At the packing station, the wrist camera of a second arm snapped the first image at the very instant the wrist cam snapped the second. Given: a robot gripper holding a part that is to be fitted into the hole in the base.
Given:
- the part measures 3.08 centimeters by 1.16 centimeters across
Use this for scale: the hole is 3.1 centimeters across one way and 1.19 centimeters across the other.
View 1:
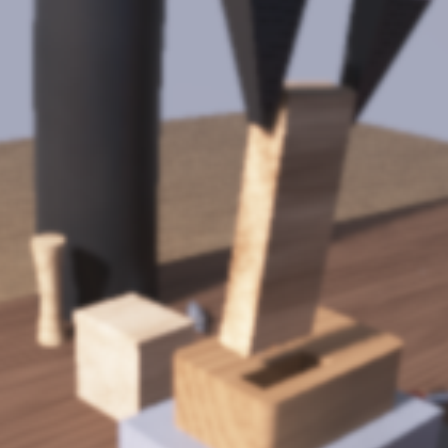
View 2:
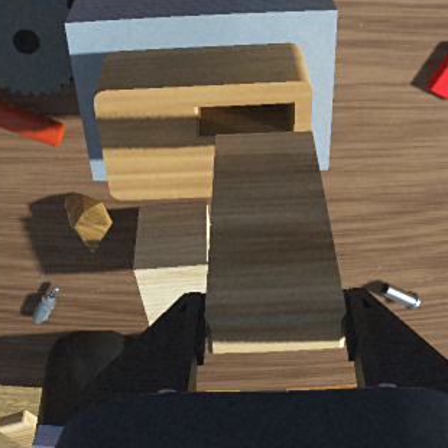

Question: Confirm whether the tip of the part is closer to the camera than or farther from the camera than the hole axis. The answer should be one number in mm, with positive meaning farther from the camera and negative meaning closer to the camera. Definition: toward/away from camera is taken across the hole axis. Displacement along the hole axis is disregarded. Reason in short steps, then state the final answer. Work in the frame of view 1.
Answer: View 1: leading end at (267, 341), hole at (284, 367)
View 2: leading end at (264, 146), hole at (245, 121)
Let g be the gap along the axis, d the offset away from view 1's camera, and s the offset to the right in view 1
s ≈ -6.1 mm
In view 1 it looks 8.1 mm out along the axis: 0.9 g + 0.44 d + 0.01 s = 8.1
In view 2 it looks 5.4 mm across the axis (right is positive): -0.78 d - 0.63 s = 5.4
Solving: g = 10.0 mm, d = -2.0 mm
Answer: -2.0

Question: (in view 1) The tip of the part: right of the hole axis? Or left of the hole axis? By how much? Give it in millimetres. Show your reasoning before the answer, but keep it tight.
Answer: Leading end at (267, 341), hole at (284, 367)
Gap along the axis ≈ 10.1 mm
Pushed straight in, it lands at (265, 369)
Its miss has a component of 18.7 px left
Scale that way ≈ 3.06 px/mm
Offset = 18.7 / 3.06 = 6.1 mm
Answer: 6.1 mm left

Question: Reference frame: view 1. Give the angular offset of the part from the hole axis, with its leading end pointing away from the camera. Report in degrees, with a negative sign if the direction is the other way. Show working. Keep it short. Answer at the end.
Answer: If it were straight, the part would be seen about 65° from end-on
It's seen about 64° from end-on
Its tail end leans 65 - 64 = 1° closer to the camera, so its leading end points farther from the camera
Answer: 1

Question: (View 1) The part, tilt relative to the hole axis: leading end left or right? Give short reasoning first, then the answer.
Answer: Leading end at (267, 341)
50 mm back along its center line: (292, 192)
If it were straight, that would be at (275, 189)
The difference has a component of 17.5 px right
At about 3.35 px/mm, that's 17.5 / 3.35 = 5.2 mm
Its tail end leans asin(5.2 / 50) = 6° that way, so its leading end points left
Answer: Left

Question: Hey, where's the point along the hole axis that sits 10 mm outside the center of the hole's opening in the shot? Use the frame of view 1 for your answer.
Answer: (286, 340)

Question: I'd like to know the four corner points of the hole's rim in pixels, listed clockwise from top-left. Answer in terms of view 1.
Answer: (237, 375), (302, 348), (328, 360), (263, 388)

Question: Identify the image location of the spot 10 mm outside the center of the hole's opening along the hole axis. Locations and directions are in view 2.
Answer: (246, 139)

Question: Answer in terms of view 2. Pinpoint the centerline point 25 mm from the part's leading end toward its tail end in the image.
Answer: (267, 190)

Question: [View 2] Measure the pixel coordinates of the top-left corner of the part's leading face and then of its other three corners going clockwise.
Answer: (219, 136), (308, 132), (308, 156), (221, 160)

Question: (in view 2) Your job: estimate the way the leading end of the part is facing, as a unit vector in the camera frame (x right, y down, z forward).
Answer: [-0.02, -0.45, 0.89]

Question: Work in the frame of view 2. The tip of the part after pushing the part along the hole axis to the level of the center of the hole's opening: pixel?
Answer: (262, 128)
